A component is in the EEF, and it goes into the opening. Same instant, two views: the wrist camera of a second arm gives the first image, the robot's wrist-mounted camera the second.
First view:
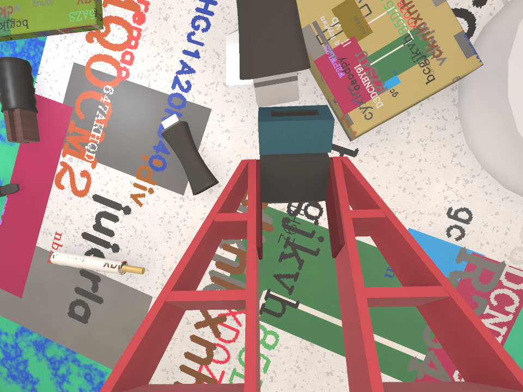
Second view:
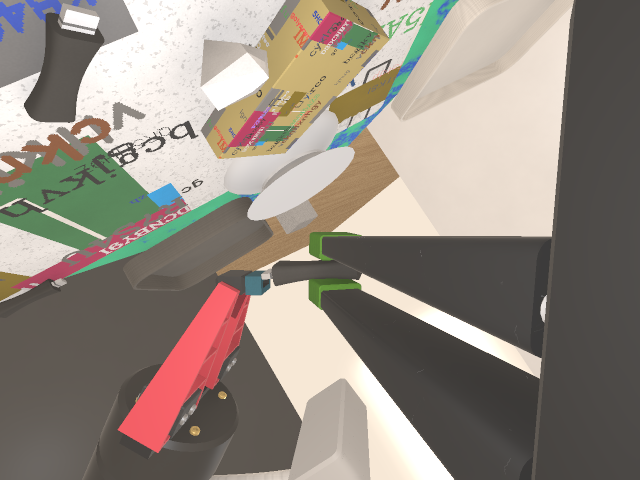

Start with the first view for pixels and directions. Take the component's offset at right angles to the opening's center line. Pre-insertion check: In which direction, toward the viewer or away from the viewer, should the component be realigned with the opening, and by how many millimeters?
Toward the viewer, 4.7 mm

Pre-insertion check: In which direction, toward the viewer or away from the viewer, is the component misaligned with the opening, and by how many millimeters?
Away from the viewer, 4.7 mm

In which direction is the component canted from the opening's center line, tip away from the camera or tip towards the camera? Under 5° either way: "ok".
towards

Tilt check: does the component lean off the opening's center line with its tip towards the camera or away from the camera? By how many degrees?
towards, 6°

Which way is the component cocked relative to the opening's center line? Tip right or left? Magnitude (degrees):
right, 7°

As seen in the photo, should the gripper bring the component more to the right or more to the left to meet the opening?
It should bring it more to the right.

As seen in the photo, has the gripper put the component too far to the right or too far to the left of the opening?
It has put it too far to the left.

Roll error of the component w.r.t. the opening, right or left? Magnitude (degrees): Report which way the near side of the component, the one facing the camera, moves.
right, 5°

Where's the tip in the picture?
(278, 102)

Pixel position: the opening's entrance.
(294, 113)

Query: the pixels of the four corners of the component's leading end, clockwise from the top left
(258, 105), (296, 98), (298, 100), (258, 107)

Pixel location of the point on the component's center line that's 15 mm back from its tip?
(269, 33)

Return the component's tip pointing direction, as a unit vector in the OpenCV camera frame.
[0.15, 0.86, 0.49]

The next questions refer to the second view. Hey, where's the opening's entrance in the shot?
(266, 282)

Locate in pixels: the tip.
(265, 274)

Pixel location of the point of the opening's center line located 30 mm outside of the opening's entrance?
(324, 283)

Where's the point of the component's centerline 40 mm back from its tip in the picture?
(343, 267)

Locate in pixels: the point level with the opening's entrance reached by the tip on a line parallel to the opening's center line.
(263, 274)

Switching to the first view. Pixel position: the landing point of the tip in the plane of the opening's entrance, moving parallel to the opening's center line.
(278, 106)

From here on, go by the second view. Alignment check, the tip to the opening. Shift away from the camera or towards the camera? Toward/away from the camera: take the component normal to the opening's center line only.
away

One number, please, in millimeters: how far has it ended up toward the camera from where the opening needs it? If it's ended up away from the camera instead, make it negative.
+4.5 mm
